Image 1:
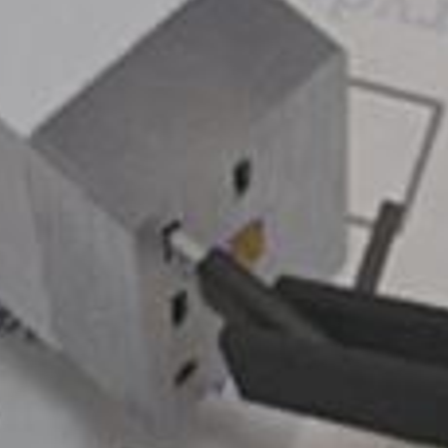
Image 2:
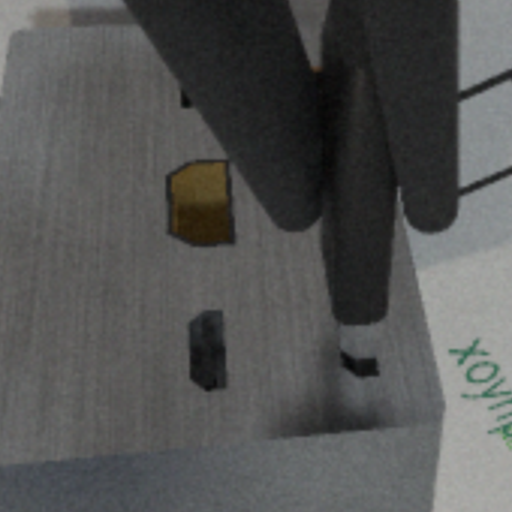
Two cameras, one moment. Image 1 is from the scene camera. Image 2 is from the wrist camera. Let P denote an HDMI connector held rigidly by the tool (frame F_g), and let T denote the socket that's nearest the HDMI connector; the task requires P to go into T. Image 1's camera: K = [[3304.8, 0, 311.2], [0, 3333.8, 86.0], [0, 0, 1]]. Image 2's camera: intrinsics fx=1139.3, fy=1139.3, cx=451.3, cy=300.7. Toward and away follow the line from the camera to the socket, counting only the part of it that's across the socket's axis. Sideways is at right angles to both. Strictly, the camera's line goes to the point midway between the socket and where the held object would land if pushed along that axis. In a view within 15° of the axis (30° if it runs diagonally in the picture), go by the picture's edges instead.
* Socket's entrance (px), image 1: (173, 239)
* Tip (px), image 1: (178, 247)
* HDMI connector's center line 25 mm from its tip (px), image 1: (266, 319)
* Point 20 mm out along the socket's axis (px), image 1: (243, 301)
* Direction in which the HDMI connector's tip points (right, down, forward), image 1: [-0.71, -0.55, 0.44]
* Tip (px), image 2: (351, 319)
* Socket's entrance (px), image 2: (355, 337)
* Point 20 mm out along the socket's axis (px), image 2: (358, 229)
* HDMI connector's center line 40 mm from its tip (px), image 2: (360, 93)
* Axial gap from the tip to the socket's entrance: 1.1 mm
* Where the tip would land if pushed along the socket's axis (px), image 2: (351, 324)
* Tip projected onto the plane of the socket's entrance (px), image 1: (174, 244)
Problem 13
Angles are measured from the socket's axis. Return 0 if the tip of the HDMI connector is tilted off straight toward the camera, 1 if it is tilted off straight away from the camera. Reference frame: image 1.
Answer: 1
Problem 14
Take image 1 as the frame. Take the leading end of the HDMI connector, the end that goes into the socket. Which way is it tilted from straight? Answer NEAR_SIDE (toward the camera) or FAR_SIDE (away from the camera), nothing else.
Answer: FAR_SIDE
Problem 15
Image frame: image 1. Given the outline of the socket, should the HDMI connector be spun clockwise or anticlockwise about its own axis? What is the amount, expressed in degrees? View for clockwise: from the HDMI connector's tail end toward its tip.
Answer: Clockwise, 1 degree
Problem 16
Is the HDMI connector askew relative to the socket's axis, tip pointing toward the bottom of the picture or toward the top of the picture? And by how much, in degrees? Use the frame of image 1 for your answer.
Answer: Down, 2 degrees
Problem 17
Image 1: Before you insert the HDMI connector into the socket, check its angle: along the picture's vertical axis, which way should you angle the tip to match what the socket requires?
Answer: Up
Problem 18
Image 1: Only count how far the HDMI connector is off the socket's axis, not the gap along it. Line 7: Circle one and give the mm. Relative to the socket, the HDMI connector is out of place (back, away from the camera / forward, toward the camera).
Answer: Back, away from the camera, 2.4 mm
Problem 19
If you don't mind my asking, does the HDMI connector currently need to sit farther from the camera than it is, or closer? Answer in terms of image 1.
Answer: closer
